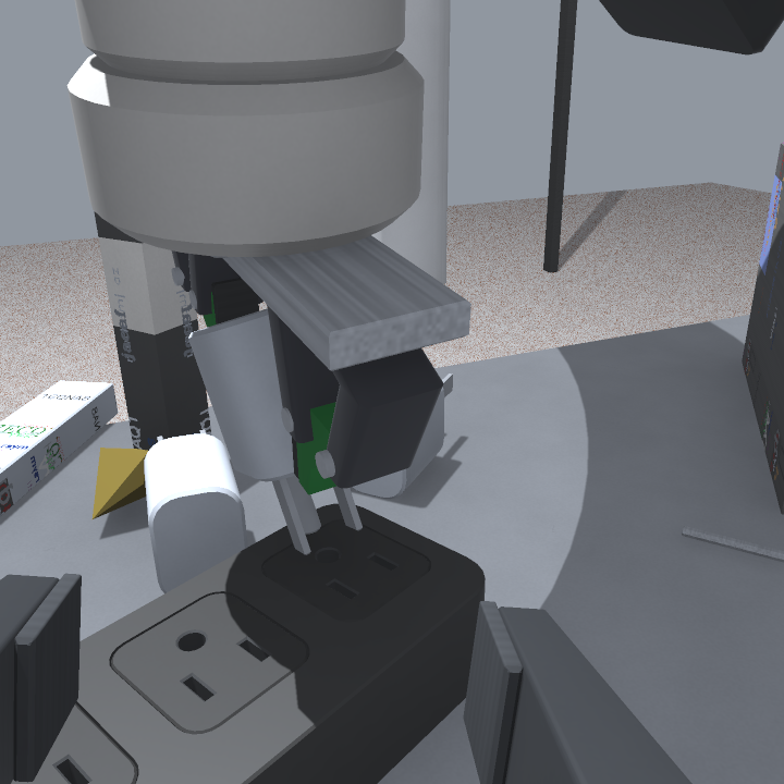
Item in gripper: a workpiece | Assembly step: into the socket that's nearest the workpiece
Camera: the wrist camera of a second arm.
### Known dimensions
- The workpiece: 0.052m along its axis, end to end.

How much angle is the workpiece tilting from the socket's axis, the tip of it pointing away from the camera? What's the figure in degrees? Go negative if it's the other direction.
-15

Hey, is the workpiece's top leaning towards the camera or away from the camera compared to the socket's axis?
away

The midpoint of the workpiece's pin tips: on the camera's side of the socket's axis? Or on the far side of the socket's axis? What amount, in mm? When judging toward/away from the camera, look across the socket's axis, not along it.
far side, 6.3 mm

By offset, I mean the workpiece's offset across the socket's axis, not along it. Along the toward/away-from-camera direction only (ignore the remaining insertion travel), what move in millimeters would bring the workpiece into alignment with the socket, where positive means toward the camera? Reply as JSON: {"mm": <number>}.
{"mm": 6.3}

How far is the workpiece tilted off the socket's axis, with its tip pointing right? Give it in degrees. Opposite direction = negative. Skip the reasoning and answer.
15

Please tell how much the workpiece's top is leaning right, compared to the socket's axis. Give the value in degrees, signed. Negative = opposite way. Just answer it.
-15

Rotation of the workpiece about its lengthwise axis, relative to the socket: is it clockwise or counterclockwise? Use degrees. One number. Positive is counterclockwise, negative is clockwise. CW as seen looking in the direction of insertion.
-19
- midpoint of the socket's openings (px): (346, 565)
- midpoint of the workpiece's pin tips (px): (321, 535)
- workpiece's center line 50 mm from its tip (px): (249, 323)
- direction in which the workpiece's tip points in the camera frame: [0.29, 0.94, 0.16]
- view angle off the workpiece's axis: 72°
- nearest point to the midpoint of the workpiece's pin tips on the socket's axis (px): (345, 550)
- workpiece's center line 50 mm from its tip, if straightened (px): (308, 324)
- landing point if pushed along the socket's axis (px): (322, 550)
